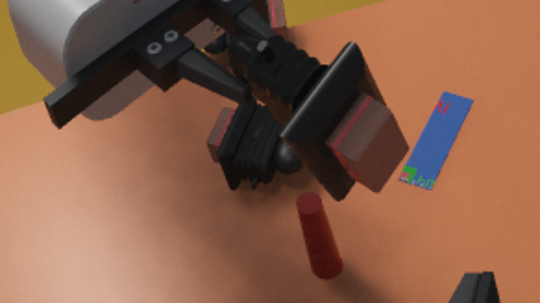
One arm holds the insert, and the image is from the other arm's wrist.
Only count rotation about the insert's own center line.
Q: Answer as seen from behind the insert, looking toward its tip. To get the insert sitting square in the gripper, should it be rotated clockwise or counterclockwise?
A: Counterclockwise
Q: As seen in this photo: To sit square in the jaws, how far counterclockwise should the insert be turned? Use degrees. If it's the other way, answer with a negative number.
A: -21
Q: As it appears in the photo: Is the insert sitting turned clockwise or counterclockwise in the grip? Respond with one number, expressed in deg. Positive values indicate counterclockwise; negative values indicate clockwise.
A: 21
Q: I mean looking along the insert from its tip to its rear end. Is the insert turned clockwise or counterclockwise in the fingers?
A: Counterclockwise
